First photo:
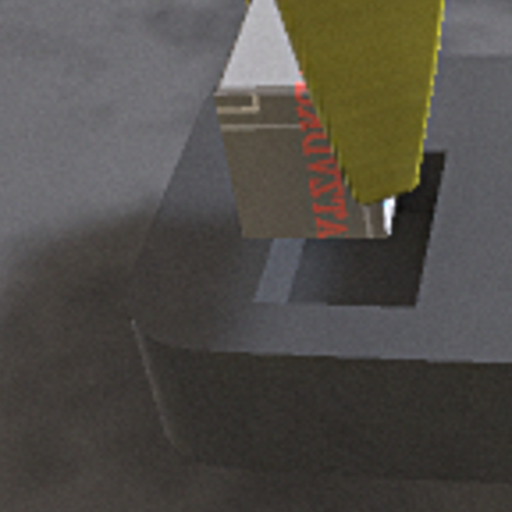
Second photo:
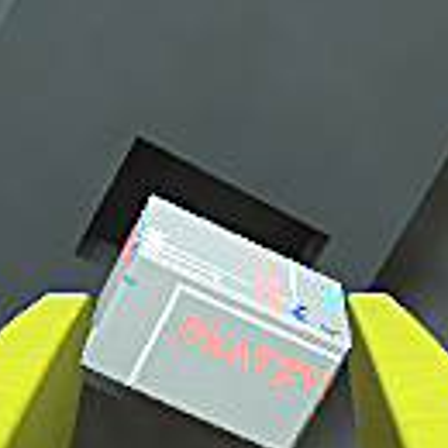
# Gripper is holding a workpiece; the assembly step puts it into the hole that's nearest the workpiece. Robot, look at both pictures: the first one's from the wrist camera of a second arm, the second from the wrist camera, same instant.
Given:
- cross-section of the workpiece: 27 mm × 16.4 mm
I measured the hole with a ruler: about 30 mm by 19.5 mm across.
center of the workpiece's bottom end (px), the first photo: (333, 168)
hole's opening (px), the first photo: (355, 222)
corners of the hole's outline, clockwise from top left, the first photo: (303, 149), (447, 151), (415, 307), (253, 302)
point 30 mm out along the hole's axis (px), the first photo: (326, 18)
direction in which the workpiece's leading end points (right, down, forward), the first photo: [0.06, 0.73, 0.68]
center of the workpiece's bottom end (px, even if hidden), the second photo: (218, 291)
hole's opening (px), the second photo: (201, 246)
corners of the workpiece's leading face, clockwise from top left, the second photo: (154, 199), (333, 283), (279, 378), (104, 298)
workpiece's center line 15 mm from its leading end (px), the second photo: (216, 338)
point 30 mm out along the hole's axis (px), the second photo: (193, 333)
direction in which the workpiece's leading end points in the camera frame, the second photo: [0.00, -0.19, 0.98]
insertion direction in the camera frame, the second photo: [0.00, -0.19, 0.98]
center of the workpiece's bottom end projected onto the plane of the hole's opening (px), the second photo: (219, 261)
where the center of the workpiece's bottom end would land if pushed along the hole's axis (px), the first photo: (344, 240)
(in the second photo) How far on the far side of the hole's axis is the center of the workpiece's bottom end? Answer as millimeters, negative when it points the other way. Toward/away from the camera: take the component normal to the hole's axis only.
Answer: +2.1
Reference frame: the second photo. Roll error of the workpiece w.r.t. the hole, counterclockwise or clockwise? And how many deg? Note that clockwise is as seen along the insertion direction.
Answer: counterclockwise, 2 deg
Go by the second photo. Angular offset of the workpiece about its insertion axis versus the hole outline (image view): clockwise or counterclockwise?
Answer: counterclockwise
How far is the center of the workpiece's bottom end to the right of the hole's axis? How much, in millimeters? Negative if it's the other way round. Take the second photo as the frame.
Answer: +2.7
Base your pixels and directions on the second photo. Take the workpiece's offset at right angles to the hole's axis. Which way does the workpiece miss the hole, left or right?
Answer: right
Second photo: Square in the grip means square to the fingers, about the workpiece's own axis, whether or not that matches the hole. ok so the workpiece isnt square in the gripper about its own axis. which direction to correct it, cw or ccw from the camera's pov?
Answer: ccw
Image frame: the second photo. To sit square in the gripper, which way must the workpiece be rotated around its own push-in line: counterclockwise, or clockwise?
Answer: It must be rotated counterclockwise, by 27 degrees.
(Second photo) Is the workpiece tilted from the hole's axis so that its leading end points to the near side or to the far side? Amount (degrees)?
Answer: 0 deg
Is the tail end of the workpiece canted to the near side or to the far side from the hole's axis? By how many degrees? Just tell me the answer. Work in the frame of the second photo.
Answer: 0 deg
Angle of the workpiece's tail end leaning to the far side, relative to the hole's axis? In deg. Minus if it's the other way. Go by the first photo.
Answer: 0
